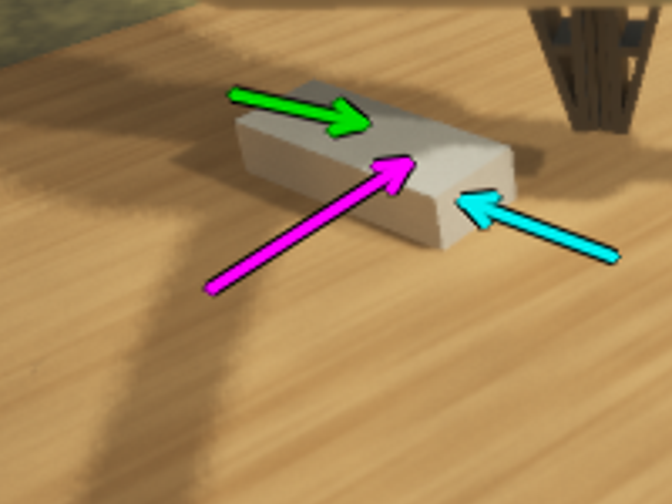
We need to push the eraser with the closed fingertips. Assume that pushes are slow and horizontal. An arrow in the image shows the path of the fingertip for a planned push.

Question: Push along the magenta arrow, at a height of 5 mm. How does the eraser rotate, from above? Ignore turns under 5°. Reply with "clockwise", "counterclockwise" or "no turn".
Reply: counterclockwise
